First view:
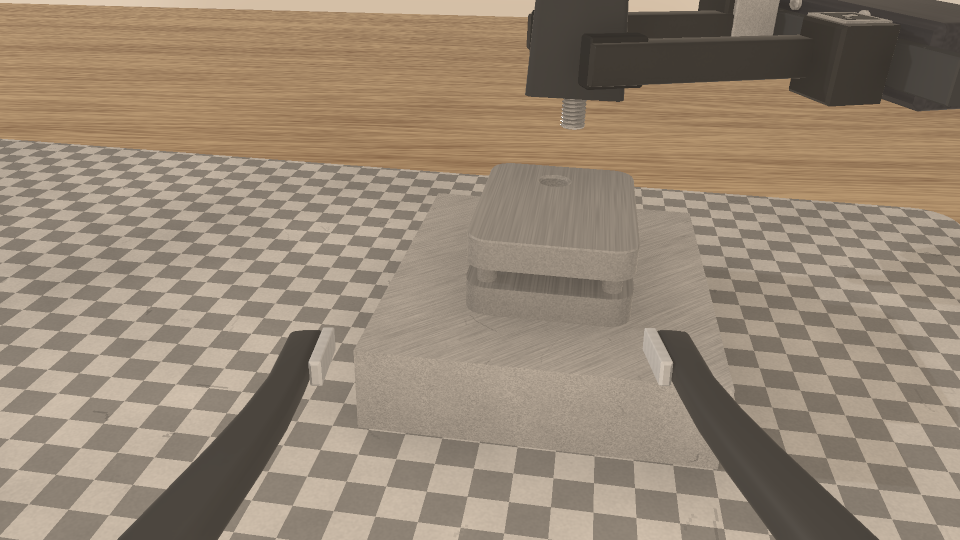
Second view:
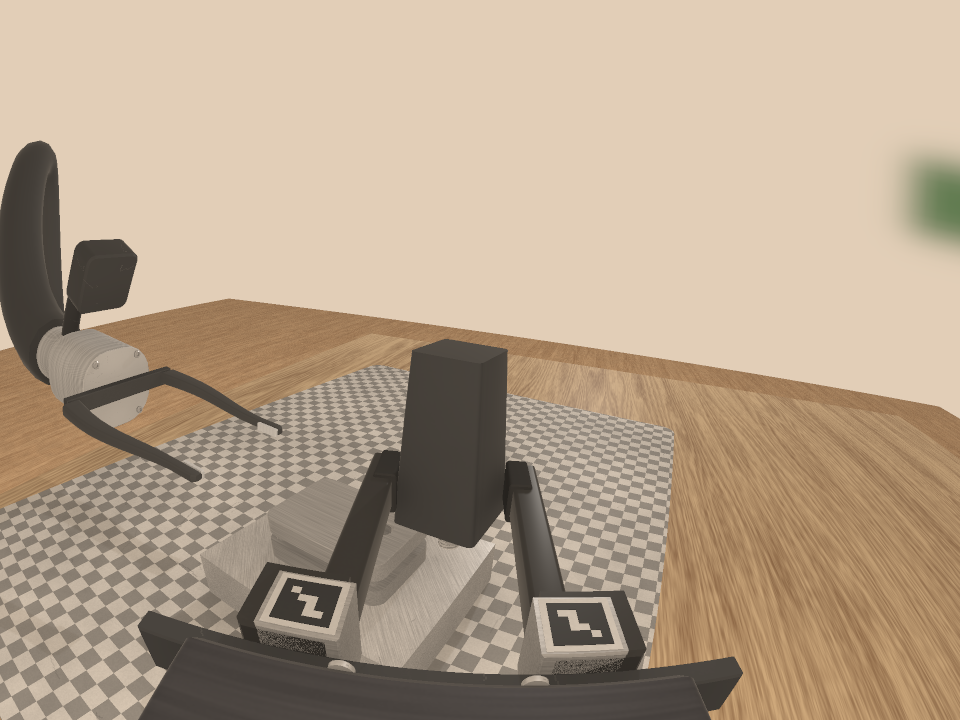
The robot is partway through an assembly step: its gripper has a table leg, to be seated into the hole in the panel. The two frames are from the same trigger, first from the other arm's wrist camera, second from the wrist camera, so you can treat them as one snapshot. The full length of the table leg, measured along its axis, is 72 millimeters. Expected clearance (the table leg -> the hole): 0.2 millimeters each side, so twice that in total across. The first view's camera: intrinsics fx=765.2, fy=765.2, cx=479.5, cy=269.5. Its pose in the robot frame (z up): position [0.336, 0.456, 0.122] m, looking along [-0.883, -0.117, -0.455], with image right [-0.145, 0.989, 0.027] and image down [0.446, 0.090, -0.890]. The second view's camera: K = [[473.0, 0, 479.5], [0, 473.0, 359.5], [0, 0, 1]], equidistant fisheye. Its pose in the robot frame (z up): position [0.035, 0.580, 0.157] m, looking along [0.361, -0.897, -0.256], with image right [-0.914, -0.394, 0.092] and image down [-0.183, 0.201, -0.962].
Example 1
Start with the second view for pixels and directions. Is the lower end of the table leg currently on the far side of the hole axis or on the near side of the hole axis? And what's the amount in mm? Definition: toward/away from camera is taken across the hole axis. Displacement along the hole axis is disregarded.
18.5 mm to the near side

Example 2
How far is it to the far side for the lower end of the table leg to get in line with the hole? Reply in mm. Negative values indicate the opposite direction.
18.5

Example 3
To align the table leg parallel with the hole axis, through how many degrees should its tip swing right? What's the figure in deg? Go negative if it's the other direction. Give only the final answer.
-0.8

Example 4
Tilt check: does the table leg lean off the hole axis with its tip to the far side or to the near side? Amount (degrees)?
0.7 deg to the near side

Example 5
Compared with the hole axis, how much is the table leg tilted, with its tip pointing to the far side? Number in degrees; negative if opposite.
-0.7
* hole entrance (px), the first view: (554, 180)
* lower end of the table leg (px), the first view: (572, 126)
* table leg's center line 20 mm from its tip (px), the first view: (577, 64)
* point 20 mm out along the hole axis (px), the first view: (559, 113)
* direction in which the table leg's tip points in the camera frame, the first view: [-0.02, 0.88, 0.47]
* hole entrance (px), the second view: (381, 527)
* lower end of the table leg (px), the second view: (448, 544)
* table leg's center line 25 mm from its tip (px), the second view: (452, 485)
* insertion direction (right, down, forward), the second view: [-0.09, 0.96, 0.26]
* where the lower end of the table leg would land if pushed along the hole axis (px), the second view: (447, 559)
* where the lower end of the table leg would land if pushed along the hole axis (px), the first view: (570, 148)

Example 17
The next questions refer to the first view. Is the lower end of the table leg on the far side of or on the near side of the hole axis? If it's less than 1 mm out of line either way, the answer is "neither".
far side

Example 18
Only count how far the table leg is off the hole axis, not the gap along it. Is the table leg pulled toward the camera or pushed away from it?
pushed
